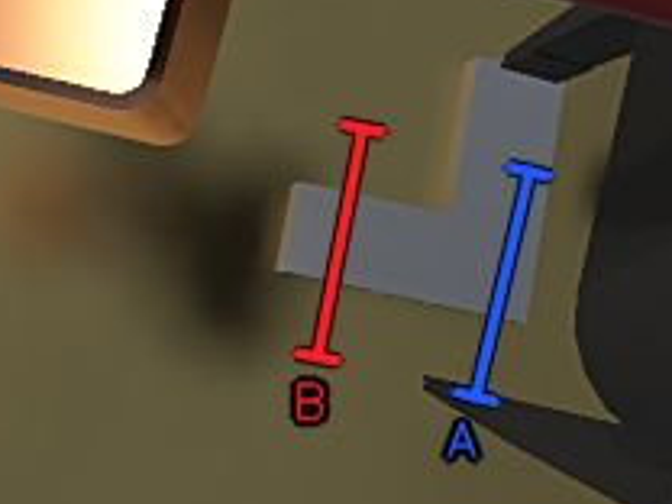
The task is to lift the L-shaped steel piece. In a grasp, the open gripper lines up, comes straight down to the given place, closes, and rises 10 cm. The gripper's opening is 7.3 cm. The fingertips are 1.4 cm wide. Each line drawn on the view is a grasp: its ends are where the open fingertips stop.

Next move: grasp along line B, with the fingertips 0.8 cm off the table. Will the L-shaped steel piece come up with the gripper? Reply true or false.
true
